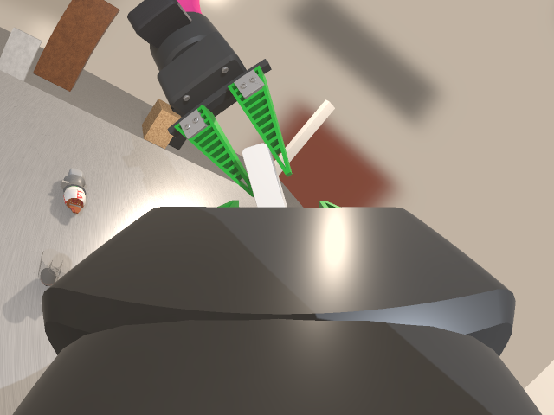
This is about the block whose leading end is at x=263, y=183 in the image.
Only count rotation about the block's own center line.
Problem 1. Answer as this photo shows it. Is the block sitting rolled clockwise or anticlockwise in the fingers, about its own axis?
clockwise
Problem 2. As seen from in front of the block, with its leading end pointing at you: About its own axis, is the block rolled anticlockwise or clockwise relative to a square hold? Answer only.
clockwise
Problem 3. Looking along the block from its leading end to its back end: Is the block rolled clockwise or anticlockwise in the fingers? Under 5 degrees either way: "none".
clockwise
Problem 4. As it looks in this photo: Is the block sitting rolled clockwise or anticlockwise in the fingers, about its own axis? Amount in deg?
clockwise, 17 degrees
